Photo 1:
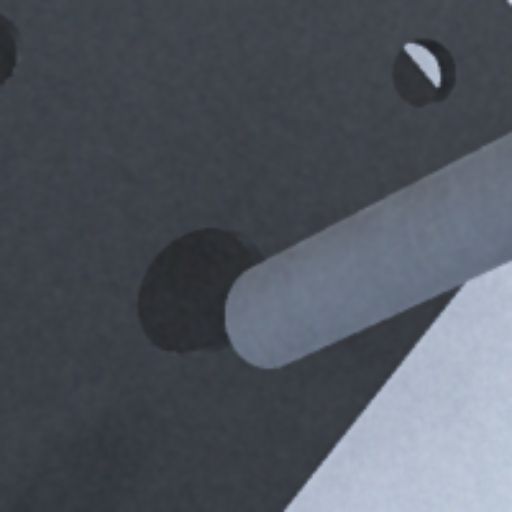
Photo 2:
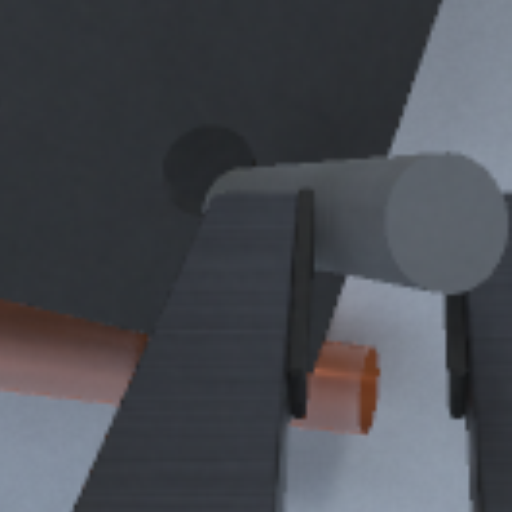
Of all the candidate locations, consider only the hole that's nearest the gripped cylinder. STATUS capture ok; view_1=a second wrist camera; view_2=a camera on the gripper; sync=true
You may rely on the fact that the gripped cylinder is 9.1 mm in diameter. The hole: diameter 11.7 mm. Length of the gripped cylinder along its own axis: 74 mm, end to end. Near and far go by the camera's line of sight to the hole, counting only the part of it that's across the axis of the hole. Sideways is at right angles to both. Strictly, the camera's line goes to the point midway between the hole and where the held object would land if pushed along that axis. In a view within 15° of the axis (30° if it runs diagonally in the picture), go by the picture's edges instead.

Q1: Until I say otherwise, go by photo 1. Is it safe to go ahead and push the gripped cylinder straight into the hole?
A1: Not yet. Tilt the gripped cylinder's back end 23.9° down in the image and 13.5° closer to the camera, pivoting on its tip. Shift the gripped cylinder 3.5 mm closer to the camera. Then guide it straight in.
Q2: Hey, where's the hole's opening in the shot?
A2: (205, 291)
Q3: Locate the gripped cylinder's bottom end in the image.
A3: (270, 314)
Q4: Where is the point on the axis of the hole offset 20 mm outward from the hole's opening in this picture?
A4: (273, 305)
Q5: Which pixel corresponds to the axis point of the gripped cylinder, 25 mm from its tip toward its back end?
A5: (470, 216)
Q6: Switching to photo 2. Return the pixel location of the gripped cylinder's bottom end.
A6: (242, 210)
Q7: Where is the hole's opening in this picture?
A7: (209, 171)
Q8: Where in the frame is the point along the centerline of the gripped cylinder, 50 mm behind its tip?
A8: (356, 216)
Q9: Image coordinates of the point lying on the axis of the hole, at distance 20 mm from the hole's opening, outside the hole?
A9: (213, 256)
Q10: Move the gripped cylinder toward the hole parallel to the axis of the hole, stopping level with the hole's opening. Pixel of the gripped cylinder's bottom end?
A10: (238, 171)
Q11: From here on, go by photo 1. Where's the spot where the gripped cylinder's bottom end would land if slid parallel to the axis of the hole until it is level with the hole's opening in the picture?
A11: (237, 307)
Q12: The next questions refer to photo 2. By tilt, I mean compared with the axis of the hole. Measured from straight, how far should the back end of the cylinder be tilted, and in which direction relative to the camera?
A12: 25.3°, away from the camera
